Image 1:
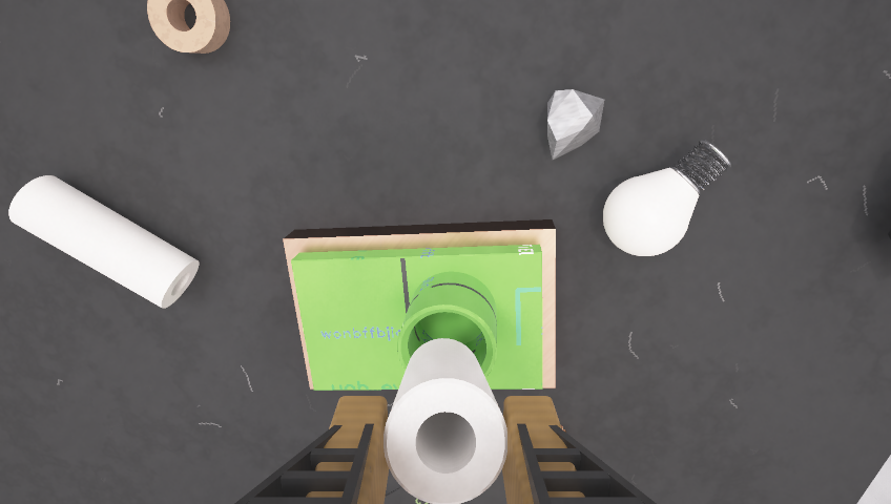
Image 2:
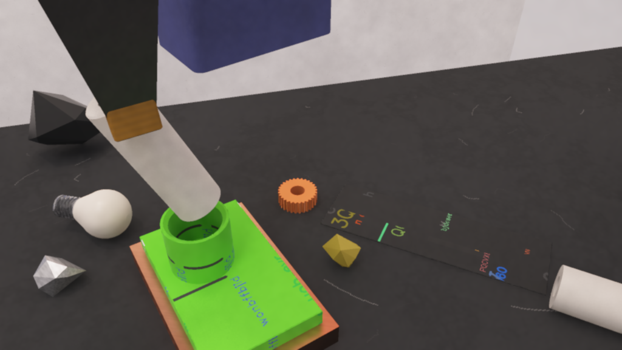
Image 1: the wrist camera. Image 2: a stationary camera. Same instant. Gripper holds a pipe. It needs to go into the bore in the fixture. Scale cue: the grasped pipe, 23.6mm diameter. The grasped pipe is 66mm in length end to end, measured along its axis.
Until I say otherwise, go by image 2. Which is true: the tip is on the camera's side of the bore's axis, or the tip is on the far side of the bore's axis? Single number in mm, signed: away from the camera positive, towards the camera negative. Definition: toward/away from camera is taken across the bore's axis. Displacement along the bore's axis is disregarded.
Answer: 1
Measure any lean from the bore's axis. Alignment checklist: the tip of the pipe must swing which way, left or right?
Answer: left
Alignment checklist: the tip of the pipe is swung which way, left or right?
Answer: right
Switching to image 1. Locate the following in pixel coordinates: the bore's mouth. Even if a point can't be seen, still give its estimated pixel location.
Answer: (446, 350)
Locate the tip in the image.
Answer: (443, 375)
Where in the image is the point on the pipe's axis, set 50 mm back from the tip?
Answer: (445, 418)
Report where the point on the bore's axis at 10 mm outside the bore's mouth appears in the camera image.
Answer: (443, 367)
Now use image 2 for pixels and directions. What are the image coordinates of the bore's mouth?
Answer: (194, 218)
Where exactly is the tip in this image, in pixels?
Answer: (198, 201)
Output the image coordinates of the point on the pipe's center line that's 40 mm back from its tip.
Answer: (149, 143)
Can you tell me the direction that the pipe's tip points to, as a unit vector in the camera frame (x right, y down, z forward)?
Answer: [0.38, 0.66, 0.65]
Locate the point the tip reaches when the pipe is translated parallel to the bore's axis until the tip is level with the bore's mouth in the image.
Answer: (201, 216)
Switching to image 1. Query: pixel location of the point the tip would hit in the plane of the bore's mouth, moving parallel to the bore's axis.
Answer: (446, 359)
